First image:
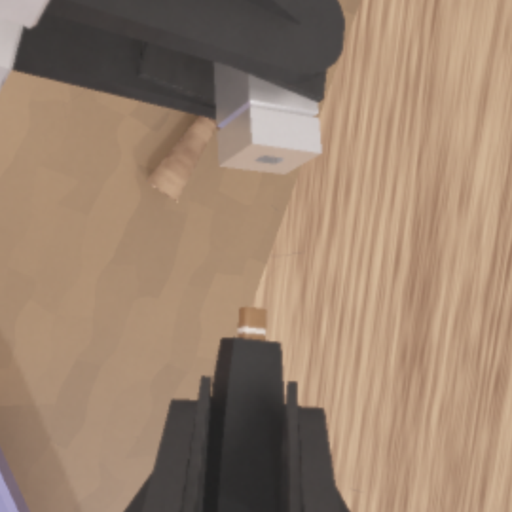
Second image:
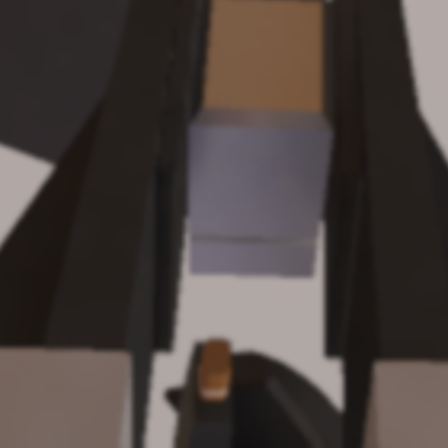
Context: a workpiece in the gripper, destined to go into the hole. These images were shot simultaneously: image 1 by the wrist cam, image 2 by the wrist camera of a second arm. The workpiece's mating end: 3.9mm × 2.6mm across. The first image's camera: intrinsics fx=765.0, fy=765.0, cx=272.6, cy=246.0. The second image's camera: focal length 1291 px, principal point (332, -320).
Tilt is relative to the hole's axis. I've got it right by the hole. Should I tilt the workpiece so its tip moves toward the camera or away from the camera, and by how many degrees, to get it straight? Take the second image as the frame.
Tip toward the camera, 5°

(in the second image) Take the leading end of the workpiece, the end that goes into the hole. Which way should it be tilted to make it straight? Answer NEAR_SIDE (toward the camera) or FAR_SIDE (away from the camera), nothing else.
NEAR_SIDE

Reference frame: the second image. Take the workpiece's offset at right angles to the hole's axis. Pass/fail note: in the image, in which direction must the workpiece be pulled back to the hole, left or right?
Right

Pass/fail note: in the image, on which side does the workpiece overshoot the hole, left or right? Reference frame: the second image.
Left

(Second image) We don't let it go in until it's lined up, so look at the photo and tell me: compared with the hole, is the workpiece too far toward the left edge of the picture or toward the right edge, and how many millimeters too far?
Toward the left edge, 2.9 mm

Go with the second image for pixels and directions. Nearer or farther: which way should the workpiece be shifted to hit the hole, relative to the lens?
Farther

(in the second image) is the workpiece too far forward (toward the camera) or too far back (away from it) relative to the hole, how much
too far forward, 2.8 mm

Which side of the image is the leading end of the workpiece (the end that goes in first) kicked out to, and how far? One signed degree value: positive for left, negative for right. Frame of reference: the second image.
-4°

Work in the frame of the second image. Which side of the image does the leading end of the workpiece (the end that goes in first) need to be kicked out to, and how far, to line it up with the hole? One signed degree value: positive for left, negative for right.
4°

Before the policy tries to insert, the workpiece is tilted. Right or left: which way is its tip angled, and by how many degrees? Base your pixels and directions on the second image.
Right, 4 degrees
